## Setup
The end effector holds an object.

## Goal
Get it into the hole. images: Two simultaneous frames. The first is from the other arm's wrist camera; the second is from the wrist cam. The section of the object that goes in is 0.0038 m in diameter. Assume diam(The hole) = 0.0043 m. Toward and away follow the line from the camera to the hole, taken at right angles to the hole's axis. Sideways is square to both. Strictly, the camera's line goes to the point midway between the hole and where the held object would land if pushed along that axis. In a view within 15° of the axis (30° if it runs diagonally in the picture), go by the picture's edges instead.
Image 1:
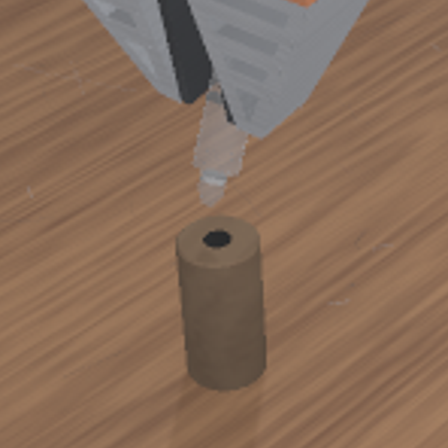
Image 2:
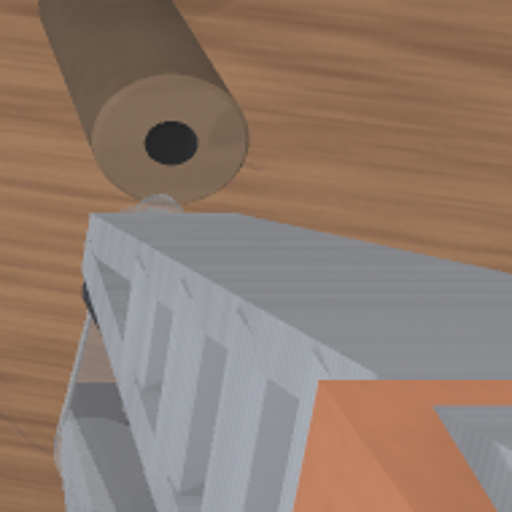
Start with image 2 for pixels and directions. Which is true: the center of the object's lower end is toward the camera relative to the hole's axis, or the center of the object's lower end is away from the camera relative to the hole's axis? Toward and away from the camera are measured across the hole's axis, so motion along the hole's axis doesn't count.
away
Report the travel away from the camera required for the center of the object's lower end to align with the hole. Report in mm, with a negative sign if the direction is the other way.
-2
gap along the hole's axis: 4 mm
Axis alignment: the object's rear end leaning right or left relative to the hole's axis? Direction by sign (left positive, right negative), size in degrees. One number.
18
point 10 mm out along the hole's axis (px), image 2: (210, 221)
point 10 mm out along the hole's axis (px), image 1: (213, 183)
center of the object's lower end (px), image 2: (164, 203)
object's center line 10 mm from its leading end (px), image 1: (221, 140)
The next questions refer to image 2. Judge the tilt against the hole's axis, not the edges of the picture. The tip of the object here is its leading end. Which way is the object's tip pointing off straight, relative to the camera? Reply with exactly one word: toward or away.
away
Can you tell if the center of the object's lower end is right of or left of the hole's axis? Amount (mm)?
left, 3 mm
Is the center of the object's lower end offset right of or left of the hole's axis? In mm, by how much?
left, 3 mm
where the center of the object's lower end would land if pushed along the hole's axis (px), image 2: (150, 171)
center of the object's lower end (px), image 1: (207, 204)
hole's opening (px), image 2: (171, 143)
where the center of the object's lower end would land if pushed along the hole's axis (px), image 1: (209, 227)
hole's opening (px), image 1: (217, 239)
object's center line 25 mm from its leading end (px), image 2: (123, 418)
